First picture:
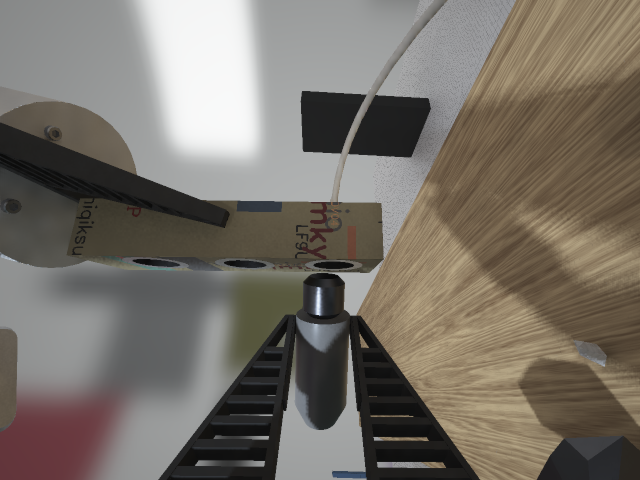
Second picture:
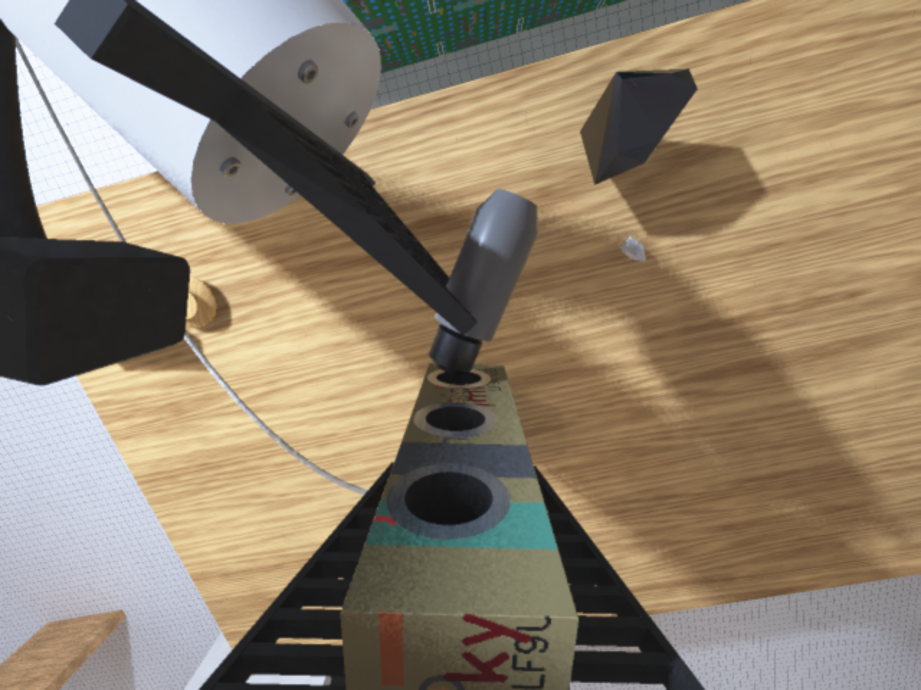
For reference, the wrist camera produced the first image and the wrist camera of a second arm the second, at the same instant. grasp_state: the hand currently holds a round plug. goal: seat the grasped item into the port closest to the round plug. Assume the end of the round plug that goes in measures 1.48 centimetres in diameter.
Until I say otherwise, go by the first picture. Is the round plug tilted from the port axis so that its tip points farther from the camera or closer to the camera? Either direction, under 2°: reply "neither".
closer
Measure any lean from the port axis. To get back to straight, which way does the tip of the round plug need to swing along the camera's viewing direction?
Away from the camera
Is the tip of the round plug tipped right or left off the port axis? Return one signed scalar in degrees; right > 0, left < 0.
1
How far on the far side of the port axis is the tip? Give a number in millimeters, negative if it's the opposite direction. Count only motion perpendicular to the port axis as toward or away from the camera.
-4
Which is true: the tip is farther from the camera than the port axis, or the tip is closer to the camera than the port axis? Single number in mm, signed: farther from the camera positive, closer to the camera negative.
-4
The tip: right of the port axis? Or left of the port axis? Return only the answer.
left
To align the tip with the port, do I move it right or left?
right
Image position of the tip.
(324, 275)
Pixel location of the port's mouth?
(333, 265)
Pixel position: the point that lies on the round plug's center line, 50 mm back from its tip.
(320, 406)
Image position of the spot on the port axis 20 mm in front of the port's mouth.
(333, 321)
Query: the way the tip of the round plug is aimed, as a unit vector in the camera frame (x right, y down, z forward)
[0.03, -0.99, -0.12]
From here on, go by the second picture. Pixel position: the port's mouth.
(458, 377)
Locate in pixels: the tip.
(447, 367)
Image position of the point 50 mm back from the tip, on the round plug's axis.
(510, 213)
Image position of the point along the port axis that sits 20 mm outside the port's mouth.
(460, 318)
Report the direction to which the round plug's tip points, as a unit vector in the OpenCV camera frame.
[-0.38, 0.89, 0.27]
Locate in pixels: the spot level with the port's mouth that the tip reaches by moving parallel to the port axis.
(447, 380)
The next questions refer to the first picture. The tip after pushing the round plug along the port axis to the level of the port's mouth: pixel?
(324, 263)
